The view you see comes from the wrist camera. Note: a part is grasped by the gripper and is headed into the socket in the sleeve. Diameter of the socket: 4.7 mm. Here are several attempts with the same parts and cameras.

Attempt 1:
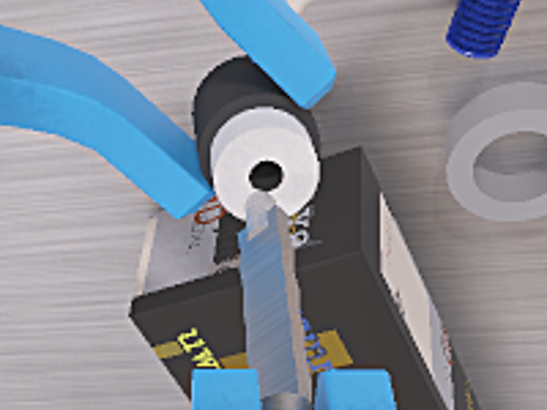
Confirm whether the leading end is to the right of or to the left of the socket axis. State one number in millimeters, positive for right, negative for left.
-2
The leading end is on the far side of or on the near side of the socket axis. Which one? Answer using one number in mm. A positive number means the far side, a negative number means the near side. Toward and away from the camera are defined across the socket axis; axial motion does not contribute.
1
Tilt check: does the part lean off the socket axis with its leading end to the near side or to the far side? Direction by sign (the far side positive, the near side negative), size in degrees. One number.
-7
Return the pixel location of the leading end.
[260, 200]

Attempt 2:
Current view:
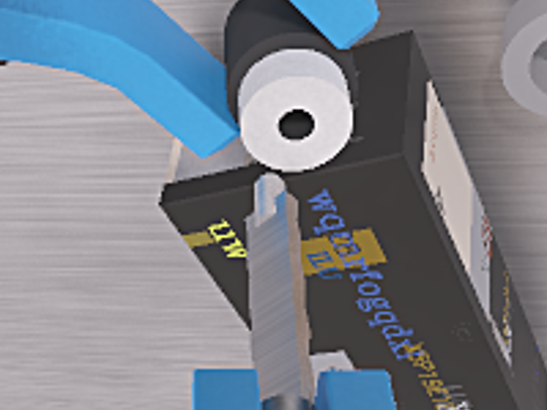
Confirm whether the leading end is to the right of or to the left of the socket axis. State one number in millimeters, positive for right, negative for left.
-4
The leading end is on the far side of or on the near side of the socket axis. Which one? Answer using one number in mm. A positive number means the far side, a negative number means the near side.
7
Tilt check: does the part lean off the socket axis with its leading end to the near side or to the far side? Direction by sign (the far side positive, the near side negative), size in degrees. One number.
-2
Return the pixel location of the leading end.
[269, 182]
